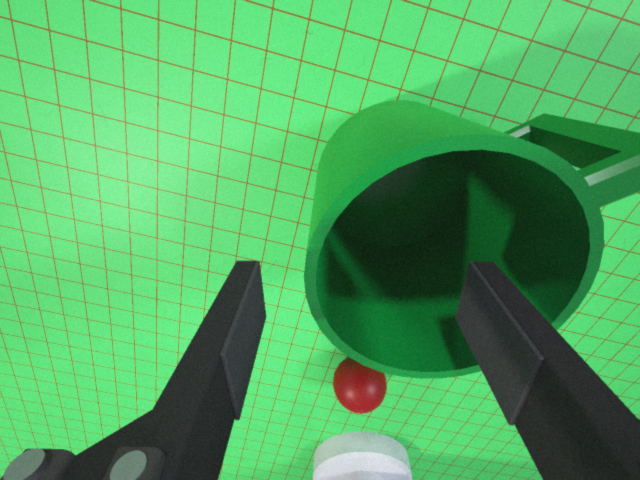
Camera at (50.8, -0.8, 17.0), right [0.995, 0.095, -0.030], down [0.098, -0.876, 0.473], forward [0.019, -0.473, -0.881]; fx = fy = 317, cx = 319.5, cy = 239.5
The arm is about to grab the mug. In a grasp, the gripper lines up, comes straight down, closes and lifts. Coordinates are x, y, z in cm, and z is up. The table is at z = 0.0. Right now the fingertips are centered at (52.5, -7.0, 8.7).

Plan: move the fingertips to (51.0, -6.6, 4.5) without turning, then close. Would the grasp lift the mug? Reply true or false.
true
